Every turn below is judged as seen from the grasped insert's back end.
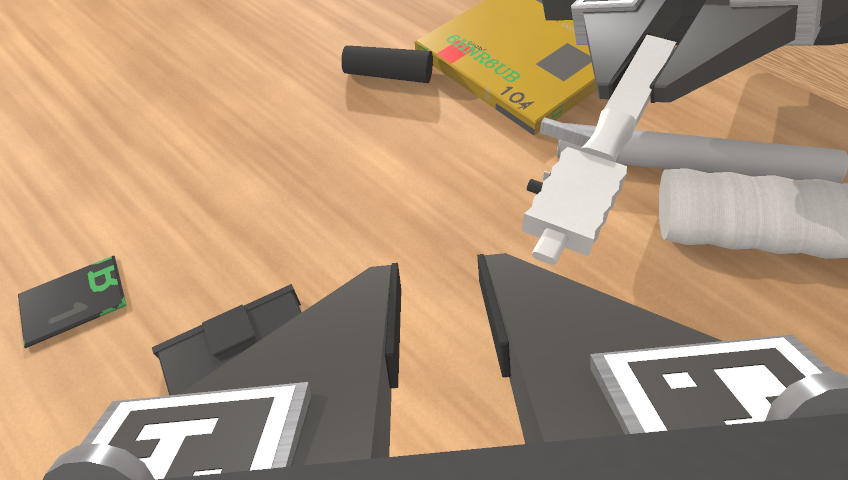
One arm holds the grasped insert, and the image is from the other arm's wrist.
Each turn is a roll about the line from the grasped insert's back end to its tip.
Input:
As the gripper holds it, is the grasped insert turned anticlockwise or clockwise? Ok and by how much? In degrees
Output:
anticlockwise, 18.5°
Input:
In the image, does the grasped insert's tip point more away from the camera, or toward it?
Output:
toward
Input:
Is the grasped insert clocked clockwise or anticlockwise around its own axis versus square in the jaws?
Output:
anticlockwise
